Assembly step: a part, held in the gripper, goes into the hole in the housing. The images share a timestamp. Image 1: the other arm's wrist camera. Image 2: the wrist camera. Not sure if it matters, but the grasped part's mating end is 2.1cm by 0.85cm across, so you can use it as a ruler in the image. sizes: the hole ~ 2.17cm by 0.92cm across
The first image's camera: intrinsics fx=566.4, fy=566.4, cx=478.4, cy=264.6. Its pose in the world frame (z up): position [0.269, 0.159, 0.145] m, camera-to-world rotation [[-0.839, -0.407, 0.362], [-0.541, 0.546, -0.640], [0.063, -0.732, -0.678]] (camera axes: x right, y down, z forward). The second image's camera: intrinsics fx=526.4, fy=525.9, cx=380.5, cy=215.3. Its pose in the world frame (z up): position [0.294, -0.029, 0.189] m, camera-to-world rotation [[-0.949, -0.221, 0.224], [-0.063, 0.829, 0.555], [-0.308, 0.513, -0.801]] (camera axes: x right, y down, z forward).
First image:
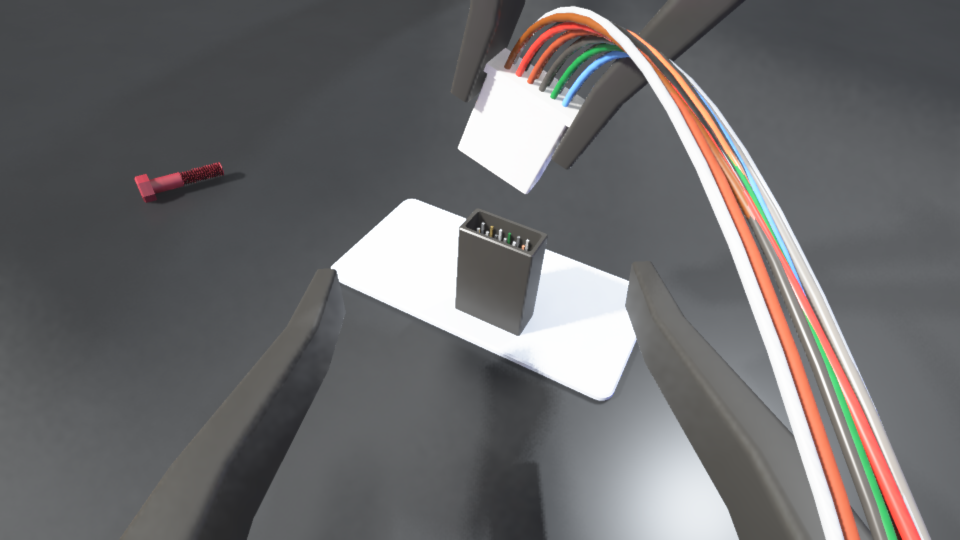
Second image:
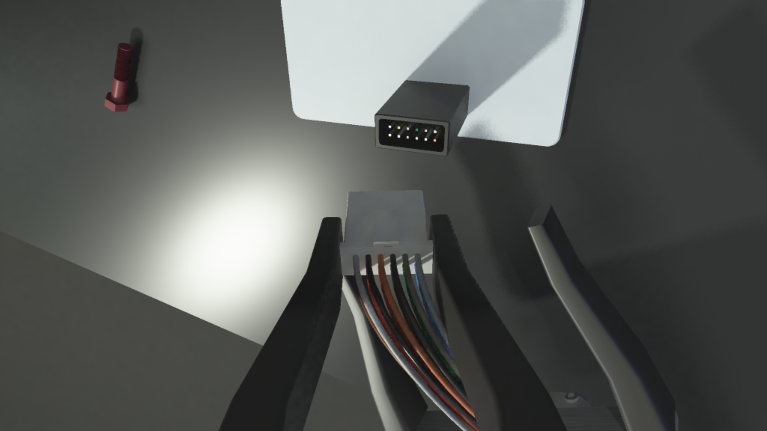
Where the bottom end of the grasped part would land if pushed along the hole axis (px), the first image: (490, 247)
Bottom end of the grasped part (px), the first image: (499, 163)
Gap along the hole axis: 28.2 mm

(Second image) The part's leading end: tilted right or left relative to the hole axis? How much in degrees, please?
18° left
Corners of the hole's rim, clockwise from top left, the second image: (378, 118), (445, 125), (443, 152), (378, 144)
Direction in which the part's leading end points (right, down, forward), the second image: [-0.01, -0.58, 0.81]
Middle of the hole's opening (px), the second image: (410, 135)
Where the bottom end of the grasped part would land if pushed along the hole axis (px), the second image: (411, 160)
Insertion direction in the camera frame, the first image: [-0.06, 0.73, 0.68]

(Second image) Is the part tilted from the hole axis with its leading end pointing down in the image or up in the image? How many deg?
3° up
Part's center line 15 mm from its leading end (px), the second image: (386, 234)

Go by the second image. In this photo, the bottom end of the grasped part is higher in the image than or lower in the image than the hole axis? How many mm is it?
8.9 mm lower

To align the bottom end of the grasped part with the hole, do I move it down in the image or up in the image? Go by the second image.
Up
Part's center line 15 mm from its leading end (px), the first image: (520, 119)
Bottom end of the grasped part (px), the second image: (385, 202)
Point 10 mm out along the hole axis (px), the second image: (402, 148)
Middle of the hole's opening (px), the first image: (503, 230)
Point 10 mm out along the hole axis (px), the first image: (506, 203)
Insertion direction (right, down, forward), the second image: [0.31, -0.51, 0.80]

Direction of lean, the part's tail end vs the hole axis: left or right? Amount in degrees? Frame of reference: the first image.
16° right

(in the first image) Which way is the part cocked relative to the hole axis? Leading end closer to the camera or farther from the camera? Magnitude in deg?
10° farther

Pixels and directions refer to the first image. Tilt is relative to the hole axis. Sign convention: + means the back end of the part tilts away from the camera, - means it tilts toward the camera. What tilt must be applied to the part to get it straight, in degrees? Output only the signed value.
+10
